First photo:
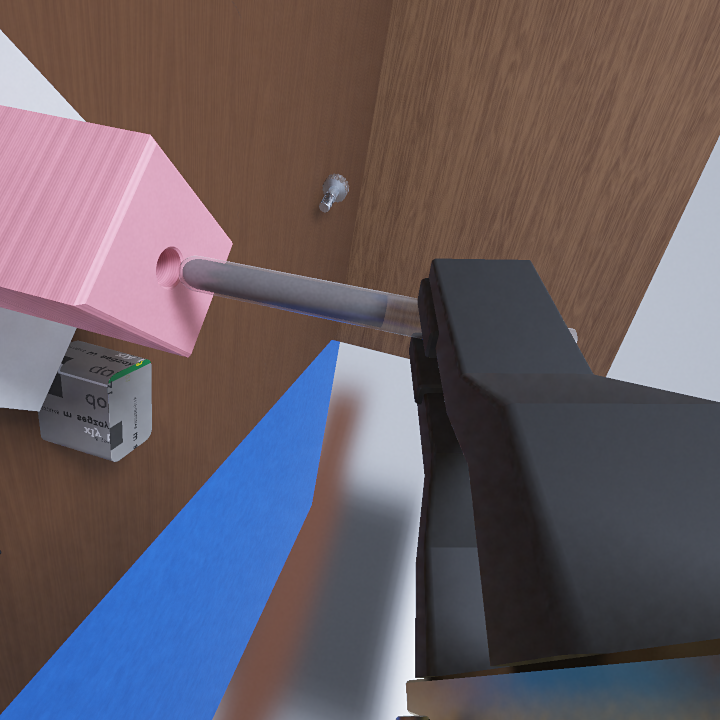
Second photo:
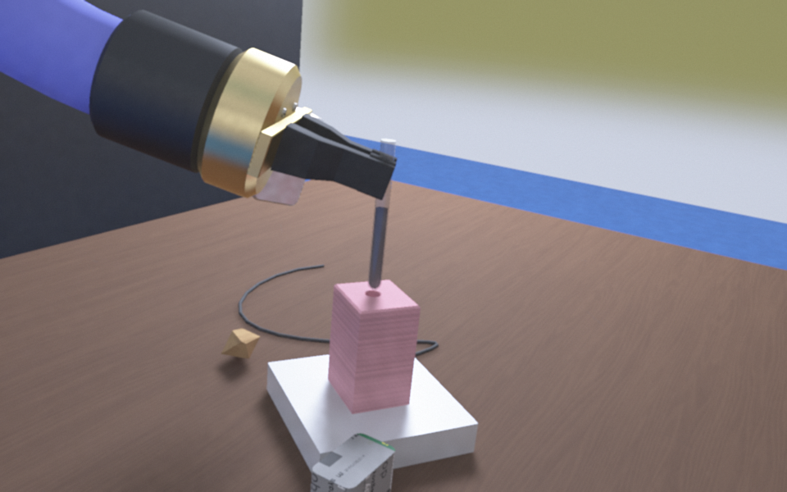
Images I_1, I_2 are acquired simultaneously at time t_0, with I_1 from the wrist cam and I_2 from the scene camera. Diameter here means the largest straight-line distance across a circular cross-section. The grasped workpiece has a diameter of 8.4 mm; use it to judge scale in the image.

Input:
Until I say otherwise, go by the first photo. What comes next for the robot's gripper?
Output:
It's lined up and straight, so push it straight in.
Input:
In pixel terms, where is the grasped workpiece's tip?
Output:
(182, 270)
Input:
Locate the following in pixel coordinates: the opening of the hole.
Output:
(170, 268)
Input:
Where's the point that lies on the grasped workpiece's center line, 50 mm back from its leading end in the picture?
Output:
(386, 312)
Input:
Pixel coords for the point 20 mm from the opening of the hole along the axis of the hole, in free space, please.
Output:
(248, 287)
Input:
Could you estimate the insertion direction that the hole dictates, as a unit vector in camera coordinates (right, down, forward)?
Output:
[-0.96, -0.24, 0.12]
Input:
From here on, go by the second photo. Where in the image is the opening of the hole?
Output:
(373, 293)
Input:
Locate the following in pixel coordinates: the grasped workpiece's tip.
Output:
(373, 289)
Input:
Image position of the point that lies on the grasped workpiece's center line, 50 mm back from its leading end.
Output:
(381, 207)
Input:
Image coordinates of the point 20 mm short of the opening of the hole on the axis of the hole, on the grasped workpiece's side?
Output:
(375, 262)
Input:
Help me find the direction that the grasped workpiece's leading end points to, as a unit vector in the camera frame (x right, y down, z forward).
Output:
[-0.10, 0.95, 0.28]
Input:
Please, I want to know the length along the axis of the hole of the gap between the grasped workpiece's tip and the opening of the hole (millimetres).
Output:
2.8 mm
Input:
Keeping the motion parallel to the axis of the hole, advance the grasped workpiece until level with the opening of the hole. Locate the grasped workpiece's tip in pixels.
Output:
(373, 293)
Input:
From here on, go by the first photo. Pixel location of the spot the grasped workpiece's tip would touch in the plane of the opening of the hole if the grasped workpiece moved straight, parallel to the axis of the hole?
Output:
(171, 268)
